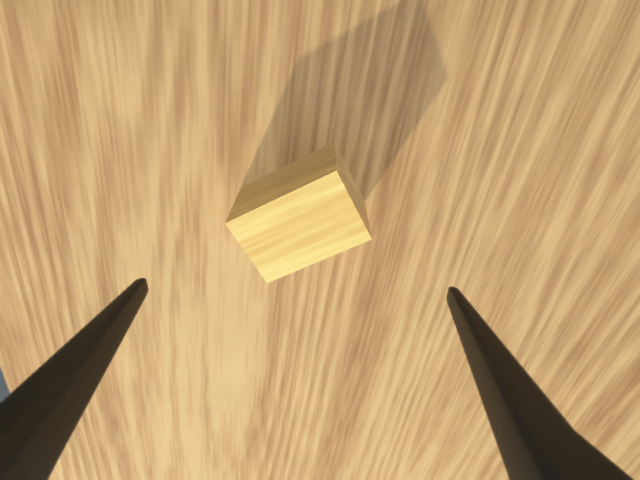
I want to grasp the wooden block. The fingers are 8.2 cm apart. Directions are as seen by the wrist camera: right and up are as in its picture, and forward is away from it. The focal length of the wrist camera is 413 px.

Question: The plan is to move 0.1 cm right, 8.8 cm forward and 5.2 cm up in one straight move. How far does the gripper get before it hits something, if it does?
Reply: All the way

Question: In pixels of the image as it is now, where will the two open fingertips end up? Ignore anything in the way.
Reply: [225, 158] and [394, 163]

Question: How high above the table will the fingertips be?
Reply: 3.0 cm

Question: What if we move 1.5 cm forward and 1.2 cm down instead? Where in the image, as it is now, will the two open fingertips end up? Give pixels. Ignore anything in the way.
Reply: [167, 317] and [432, 324]
